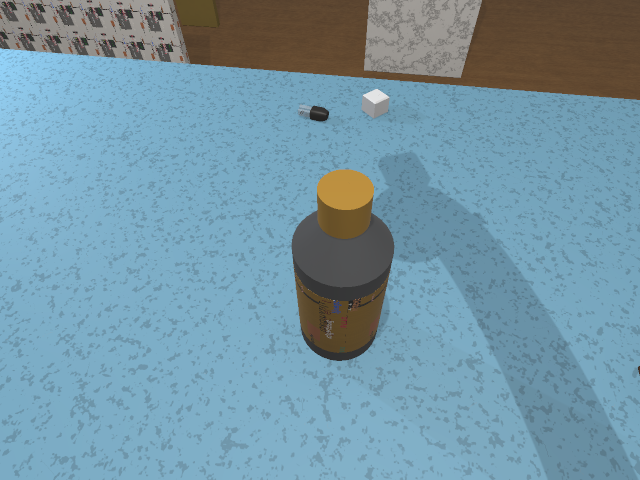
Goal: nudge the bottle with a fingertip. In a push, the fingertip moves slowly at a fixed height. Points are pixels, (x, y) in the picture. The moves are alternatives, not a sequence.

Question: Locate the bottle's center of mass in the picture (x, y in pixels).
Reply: (340, 281)

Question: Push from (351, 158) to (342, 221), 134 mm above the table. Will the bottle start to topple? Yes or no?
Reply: Yes

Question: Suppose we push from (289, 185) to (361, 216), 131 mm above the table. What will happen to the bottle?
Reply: It starts to tip over.
